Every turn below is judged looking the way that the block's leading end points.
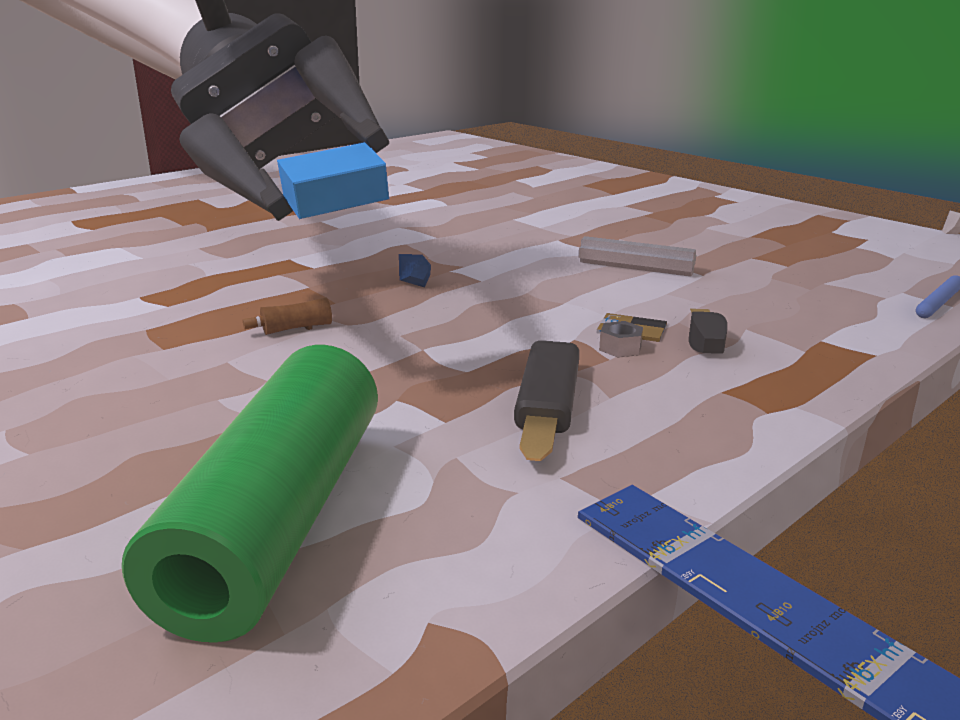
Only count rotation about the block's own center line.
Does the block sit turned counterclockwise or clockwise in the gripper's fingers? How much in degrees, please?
24.0 deg counterclockwise
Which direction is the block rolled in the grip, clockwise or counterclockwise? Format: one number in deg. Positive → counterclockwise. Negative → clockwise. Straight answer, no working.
24.0
